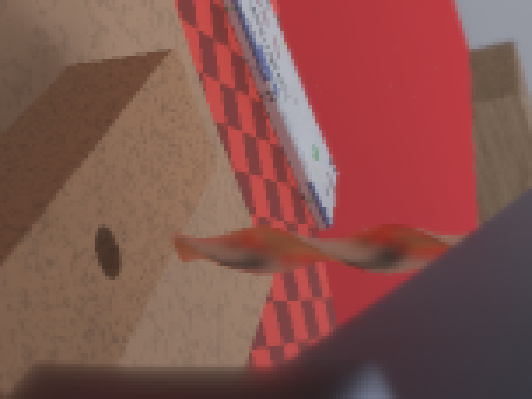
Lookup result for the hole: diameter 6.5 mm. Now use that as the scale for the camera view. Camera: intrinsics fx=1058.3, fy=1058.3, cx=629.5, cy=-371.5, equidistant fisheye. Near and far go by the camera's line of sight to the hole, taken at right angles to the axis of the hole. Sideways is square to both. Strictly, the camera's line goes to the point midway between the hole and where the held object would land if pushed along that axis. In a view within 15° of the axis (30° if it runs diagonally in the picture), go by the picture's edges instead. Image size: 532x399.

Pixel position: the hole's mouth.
(108, 252)

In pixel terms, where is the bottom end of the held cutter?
(180, 247)

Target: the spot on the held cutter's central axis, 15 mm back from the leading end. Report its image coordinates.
(310, 250)

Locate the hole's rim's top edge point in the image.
(103, 225)

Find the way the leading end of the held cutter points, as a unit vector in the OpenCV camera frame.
[-0.99, 0.06, -0.12]

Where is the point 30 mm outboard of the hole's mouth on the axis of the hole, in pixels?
(354, 220)

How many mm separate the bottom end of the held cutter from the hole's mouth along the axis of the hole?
9.3 mm

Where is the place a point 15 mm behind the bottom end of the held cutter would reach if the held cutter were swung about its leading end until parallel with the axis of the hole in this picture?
(305, 230)

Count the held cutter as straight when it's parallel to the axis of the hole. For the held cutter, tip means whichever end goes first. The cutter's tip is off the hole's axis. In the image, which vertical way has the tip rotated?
Up

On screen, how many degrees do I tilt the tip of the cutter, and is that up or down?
9°, down

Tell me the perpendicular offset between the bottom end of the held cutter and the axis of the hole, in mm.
0.3
